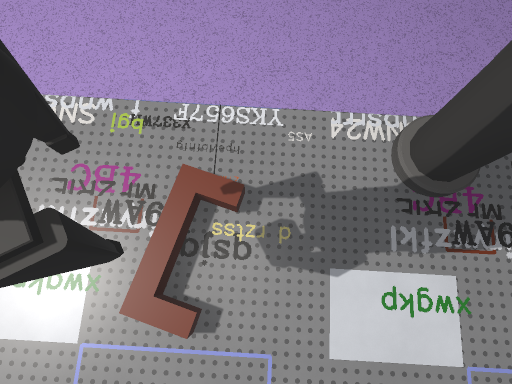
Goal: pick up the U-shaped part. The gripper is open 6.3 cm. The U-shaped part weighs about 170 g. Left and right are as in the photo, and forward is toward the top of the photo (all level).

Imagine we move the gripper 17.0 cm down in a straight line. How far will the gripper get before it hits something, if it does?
About 13.0 cm
